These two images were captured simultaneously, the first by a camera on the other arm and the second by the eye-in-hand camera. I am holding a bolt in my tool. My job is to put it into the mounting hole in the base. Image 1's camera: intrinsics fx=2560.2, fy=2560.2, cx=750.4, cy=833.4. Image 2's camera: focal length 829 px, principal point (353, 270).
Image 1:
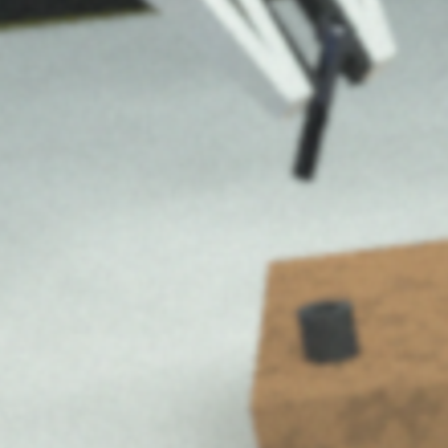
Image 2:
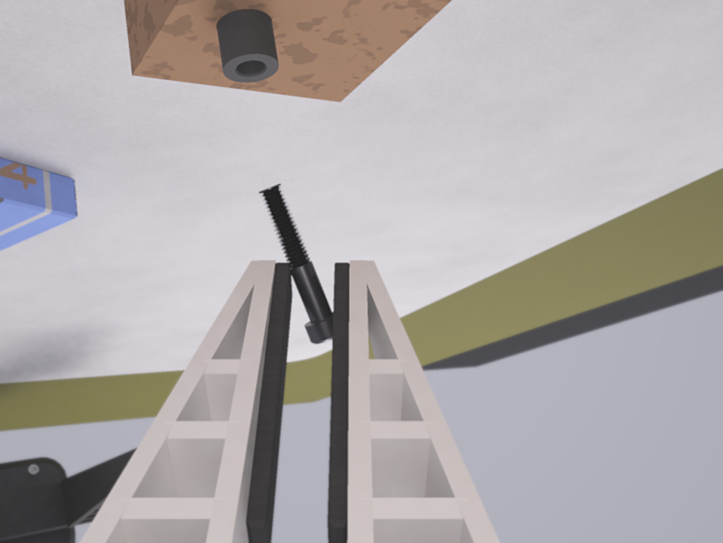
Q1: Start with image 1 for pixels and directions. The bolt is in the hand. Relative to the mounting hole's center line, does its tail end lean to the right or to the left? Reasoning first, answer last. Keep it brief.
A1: Tip at (302, 177)
10 mm back along its center line: (320, 98)
If it were straight, that would be at (287, 90)
The difference has a component of 31.5 px to the right
At about 8.76 px/mm, that's 31.5 / 8.76 = 3.6 mm
Its tail end leans asin(3.6 / 10) = 21° that way, so its tip points to the left
=> right

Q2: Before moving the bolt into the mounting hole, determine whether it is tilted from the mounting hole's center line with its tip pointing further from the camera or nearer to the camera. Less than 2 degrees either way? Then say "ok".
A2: further
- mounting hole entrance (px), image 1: (324, 307)
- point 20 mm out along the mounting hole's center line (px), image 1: (295, 140)
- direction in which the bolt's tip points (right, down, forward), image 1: [-0.31, 0.76, 0.57]
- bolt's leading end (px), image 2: (269, 187)
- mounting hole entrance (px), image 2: (251, 68)
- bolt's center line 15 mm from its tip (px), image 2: (316, 304)
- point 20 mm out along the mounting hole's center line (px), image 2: (273, 221)
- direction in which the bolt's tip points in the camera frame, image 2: [-0.36, -0.92, -0.13]
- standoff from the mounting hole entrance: 15.7 mm
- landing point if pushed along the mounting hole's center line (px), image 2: (251, 68)
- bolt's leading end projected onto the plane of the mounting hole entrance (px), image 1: (325, 307)
